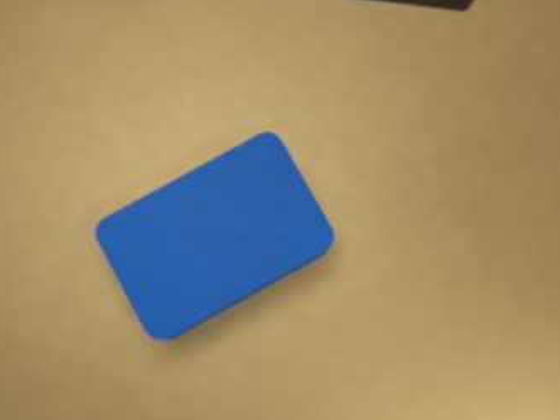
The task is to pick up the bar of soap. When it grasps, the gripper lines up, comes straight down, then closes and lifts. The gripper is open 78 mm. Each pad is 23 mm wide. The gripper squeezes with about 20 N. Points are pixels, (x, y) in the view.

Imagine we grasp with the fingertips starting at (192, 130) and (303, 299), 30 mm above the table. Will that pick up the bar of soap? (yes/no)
no
